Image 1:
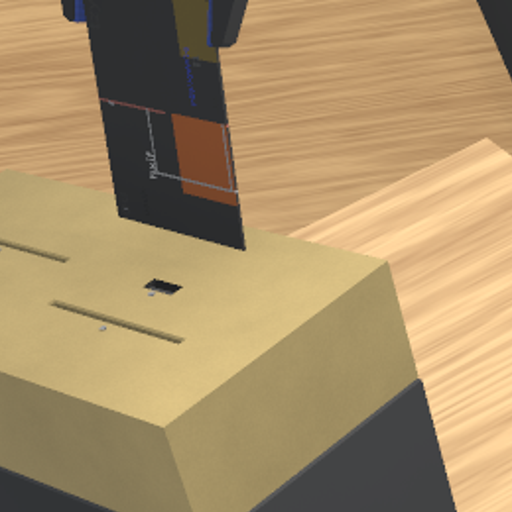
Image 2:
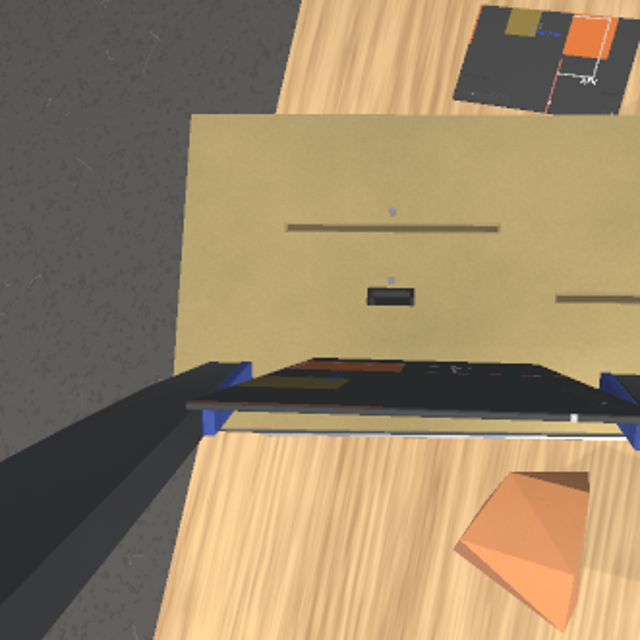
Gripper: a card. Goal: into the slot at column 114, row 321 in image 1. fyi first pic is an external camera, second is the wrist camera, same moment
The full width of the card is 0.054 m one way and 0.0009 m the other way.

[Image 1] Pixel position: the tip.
(180, 233)

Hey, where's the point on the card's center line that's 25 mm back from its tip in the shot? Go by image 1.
(167, 146)

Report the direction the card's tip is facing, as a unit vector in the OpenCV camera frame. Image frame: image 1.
[0.13, 0.87, 0.47]

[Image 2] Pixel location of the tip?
(425, 362)

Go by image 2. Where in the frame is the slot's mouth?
(392, 227)

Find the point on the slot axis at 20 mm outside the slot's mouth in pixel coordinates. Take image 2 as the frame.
(388, 199)

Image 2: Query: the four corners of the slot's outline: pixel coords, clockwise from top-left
(290, 223), (494, 225), (494, 230), (289, 229)

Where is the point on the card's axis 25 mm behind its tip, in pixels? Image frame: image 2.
(425, 370)

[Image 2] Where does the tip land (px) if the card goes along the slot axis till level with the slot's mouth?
(425, 365)

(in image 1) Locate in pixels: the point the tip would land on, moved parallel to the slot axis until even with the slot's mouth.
(185, 249)

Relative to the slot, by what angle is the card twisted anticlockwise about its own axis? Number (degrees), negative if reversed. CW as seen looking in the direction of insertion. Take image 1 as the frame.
-1

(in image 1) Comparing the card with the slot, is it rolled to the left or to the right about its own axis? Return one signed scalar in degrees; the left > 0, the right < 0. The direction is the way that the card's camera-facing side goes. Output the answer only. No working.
1

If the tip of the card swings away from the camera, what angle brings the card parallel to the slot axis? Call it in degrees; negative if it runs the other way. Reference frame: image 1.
6

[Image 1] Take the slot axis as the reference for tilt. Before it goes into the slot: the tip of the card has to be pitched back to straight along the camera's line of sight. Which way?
Away from the lens

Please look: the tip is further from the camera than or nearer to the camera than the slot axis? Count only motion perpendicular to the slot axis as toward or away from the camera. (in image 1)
Further

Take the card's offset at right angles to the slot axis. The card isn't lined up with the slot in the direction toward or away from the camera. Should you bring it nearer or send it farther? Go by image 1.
Nearer
